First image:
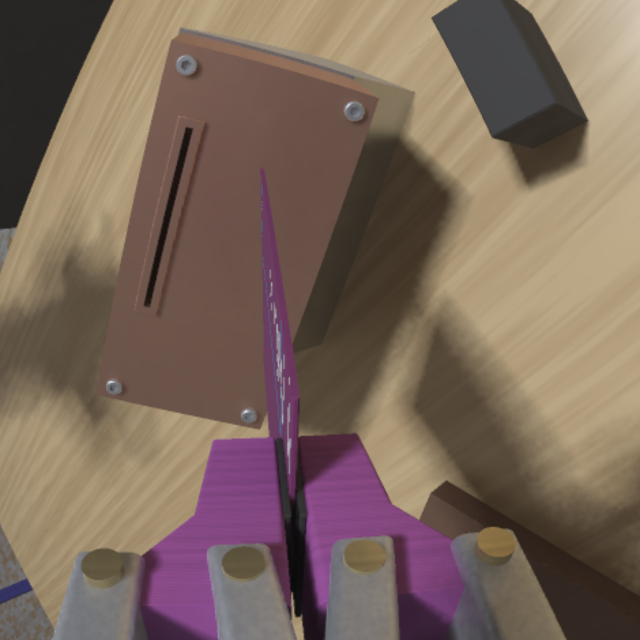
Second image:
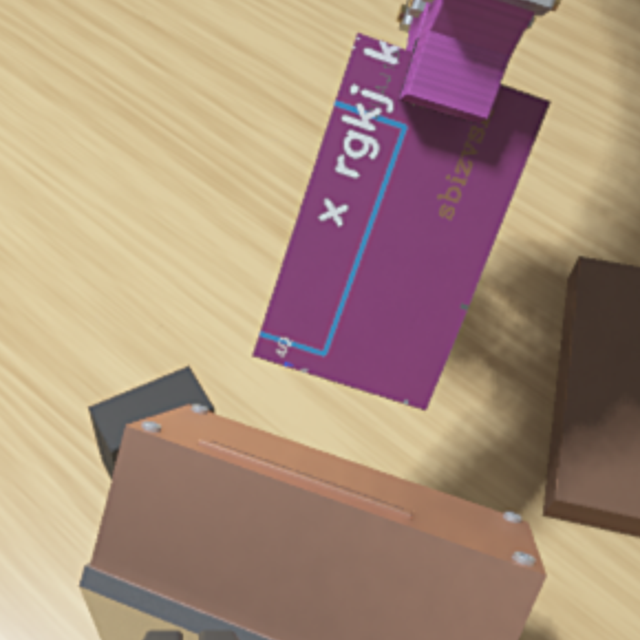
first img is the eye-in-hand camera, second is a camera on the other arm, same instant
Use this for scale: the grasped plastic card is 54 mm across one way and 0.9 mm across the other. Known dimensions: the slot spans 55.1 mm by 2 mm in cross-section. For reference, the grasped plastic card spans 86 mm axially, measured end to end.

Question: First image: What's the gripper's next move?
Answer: Turn the grasped plastic card 17° clockwise, as seen from its back end. Shift the grasped plastic card 26.4 mm left and 3.5 mm to the near side. Then push it straight in.
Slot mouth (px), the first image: [166, 222]
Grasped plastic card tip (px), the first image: [264, 272]
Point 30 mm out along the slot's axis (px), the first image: [154, 266]
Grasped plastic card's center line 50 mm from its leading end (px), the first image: [276, 395]
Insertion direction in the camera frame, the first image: [-0.01, -0.52, 0.85]
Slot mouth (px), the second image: [304, 474]
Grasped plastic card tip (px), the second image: [339, 384]
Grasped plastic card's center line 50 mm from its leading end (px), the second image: [403, 209]
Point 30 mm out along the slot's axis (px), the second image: [341, 366]
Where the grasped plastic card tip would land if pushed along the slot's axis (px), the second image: [315, 456]
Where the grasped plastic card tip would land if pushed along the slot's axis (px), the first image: [260, 239]
